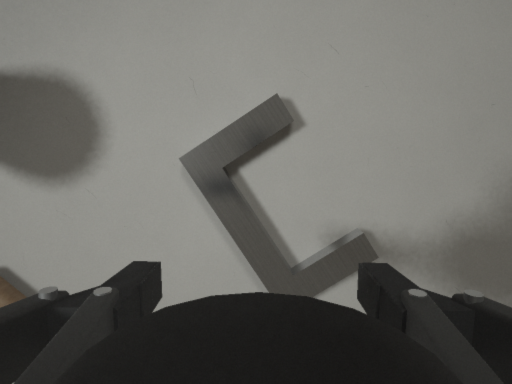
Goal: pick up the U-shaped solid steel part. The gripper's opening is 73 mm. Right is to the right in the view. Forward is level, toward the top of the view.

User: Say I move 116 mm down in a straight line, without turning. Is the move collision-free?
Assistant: Yes.
